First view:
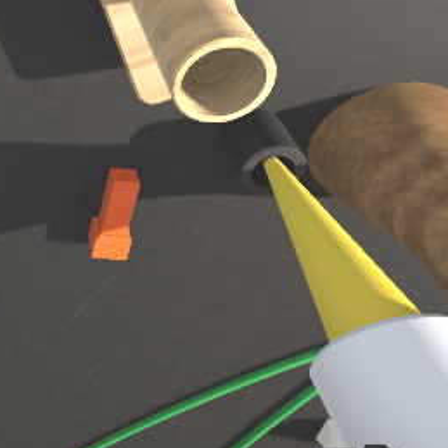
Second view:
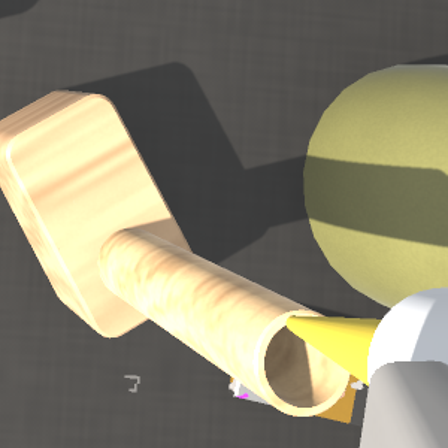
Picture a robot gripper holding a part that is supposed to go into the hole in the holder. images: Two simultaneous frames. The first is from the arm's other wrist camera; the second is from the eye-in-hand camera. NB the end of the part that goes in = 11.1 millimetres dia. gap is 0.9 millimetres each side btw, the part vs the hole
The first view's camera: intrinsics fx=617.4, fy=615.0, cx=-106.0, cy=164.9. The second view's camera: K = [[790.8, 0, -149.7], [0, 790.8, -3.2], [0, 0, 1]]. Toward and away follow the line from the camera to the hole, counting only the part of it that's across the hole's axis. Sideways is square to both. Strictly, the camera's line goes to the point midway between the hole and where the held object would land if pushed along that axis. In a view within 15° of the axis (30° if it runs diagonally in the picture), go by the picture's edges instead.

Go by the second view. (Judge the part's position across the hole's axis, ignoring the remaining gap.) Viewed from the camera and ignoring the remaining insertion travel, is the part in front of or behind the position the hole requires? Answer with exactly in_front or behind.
in_front
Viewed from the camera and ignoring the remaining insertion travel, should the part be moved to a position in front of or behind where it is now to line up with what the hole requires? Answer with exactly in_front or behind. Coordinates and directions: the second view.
behind
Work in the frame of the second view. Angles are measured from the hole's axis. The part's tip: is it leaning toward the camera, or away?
away
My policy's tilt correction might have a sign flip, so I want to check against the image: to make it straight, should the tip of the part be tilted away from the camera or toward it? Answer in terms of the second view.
The tip should be tilted toward the camera.
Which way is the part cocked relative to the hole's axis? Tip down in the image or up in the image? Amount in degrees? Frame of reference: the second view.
Down, 4 degrees
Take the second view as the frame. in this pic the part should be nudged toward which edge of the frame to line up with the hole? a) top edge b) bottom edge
b
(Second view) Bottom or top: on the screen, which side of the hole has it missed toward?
top
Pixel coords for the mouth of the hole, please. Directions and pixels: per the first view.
[222, 83]
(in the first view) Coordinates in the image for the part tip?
[271, 162]
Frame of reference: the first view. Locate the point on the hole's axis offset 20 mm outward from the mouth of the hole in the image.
[262, 150]
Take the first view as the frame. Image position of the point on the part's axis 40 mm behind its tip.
[422, 406]
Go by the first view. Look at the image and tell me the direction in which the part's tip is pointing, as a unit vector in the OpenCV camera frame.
[0.00, -0.70, 0.72]
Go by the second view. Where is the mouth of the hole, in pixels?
[304, 364]
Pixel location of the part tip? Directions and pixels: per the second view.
[294, 323]
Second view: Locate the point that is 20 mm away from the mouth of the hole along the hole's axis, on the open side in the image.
[407, 424]
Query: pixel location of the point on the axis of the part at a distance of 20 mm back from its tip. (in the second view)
[378, 353]
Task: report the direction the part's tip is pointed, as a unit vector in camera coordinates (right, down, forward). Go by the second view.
[0.05, 0.23, 0.97]
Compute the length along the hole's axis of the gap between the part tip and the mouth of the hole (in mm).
9.0 mm
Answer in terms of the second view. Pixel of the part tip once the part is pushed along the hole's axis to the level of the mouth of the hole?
[256, 303]
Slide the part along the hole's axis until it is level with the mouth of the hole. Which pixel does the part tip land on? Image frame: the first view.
[253, 132]
